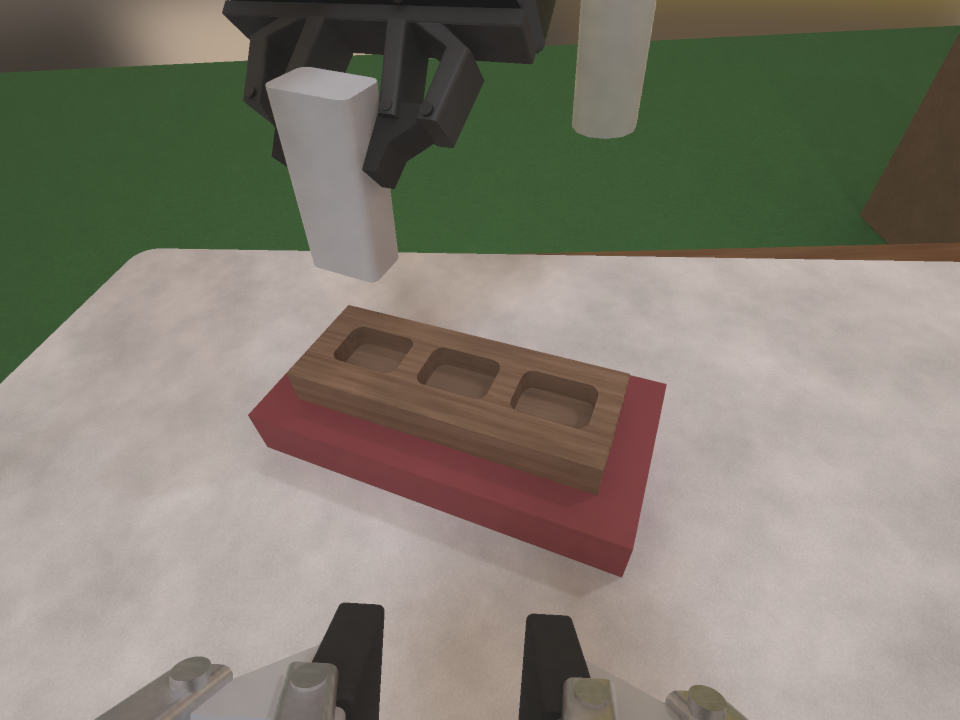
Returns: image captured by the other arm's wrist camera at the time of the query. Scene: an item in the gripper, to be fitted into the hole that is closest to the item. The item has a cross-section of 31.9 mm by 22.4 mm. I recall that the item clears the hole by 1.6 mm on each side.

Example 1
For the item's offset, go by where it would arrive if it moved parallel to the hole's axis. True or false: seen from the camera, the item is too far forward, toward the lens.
False
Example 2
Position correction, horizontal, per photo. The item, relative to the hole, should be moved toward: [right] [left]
Left
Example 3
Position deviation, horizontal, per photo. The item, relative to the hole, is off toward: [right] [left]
Right
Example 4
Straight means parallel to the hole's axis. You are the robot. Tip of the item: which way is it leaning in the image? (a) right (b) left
b
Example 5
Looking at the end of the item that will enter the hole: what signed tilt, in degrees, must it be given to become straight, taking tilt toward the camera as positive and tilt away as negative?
2°
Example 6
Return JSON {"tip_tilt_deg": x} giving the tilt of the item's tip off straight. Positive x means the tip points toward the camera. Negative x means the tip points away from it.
{"tip_tilt_deg": -2}
